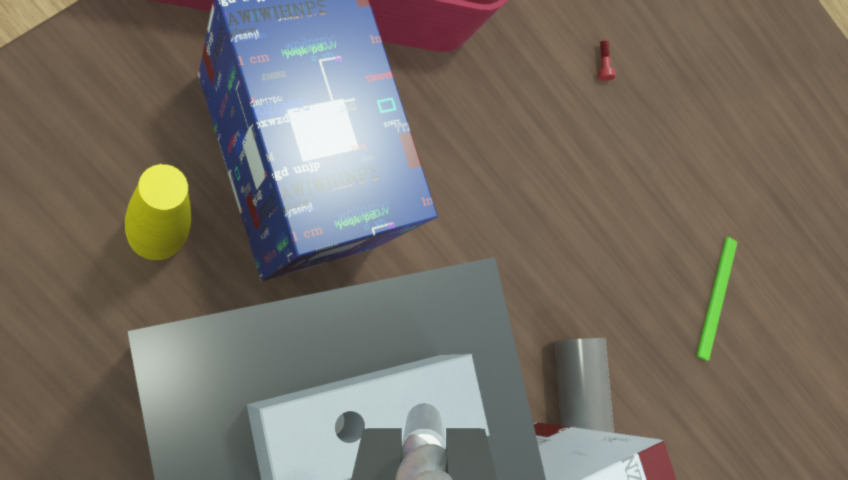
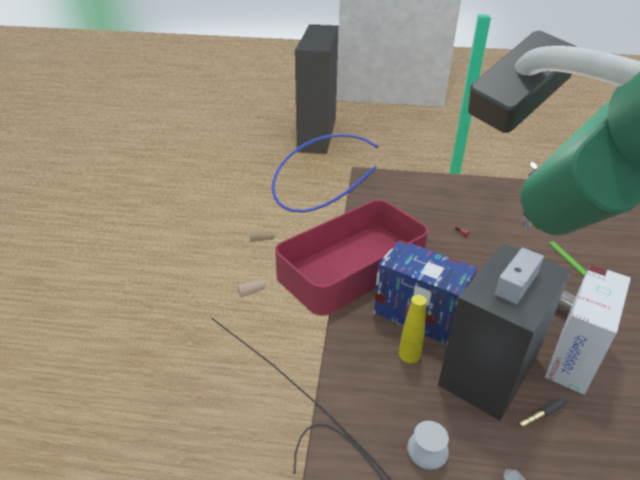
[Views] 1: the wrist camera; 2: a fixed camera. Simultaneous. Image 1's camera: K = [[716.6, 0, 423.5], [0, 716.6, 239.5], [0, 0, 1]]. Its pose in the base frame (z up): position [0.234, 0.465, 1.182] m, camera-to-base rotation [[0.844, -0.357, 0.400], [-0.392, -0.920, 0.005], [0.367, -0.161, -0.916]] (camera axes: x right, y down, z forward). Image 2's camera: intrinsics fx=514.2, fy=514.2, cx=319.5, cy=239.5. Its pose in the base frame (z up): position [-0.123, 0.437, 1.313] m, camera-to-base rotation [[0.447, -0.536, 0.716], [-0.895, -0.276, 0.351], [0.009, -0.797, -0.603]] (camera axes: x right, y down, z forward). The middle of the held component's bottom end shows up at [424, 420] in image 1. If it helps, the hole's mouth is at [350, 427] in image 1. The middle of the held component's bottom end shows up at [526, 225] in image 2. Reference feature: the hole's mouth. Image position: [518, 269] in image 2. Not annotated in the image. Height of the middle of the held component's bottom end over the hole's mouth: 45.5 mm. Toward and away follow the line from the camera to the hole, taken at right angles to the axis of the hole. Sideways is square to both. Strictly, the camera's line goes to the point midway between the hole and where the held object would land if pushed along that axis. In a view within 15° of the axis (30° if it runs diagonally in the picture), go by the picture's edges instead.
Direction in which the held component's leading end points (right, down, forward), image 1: [0.00, 0.12, 0.99]
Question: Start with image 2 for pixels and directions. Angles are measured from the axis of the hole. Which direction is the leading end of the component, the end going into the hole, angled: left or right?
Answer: right
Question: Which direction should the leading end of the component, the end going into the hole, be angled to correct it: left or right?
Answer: left
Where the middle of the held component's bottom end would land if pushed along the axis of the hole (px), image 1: [352, 407]
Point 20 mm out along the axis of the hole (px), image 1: [376, 434]
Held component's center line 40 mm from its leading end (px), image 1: [424, 463]
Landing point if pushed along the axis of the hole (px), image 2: [514, 267]
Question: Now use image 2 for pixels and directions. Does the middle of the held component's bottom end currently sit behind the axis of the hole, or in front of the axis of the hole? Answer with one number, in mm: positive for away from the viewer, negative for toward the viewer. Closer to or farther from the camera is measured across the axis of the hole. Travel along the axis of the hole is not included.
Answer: +2.5
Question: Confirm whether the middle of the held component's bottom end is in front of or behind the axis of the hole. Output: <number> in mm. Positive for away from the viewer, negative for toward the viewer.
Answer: +2.5
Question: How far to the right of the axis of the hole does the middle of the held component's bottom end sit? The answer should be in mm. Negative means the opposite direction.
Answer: -3.9
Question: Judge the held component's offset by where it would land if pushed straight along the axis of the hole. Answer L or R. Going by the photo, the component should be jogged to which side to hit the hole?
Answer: R
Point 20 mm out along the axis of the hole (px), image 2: [523, 252]
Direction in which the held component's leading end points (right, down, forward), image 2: [0.24, 0.58, 0.78]
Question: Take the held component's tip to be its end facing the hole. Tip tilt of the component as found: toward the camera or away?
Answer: As found, the tip is tilted 21° away from the camera.
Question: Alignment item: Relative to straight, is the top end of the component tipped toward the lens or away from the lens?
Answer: The top end is tipped 21° toward the lens.
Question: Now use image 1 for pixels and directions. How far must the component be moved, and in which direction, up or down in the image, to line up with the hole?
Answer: 4.6 mm down
